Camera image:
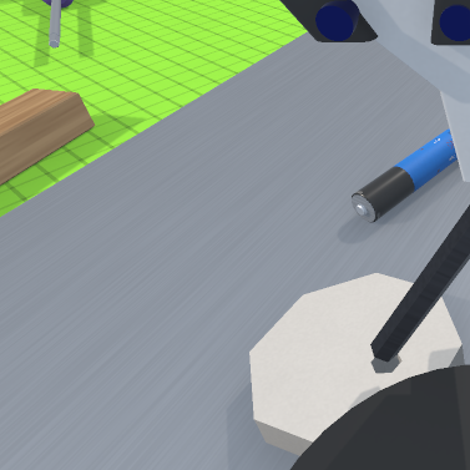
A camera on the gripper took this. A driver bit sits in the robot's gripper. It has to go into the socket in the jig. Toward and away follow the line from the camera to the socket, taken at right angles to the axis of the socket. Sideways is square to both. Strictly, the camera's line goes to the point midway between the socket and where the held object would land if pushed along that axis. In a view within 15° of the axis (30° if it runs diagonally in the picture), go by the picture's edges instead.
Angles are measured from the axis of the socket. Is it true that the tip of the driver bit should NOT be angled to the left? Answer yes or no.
yes
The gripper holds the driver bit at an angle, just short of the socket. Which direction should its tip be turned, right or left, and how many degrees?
Right, 30.7 degrees
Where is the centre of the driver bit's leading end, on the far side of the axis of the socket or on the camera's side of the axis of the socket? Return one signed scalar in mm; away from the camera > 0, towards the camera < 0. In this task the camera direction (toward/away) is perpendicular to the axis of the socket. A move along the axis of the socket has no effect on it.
-2.6
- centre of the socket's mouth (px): (386, 361)
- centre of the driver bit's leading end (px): (383, 350)
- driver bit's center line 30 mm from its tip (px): (451, 258)
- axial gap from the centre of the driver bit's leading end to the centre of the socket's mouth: 6.8 mm
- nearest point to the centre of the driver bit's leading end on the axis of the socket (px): (381, 341)
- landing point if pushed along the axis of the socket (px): (388, 371)
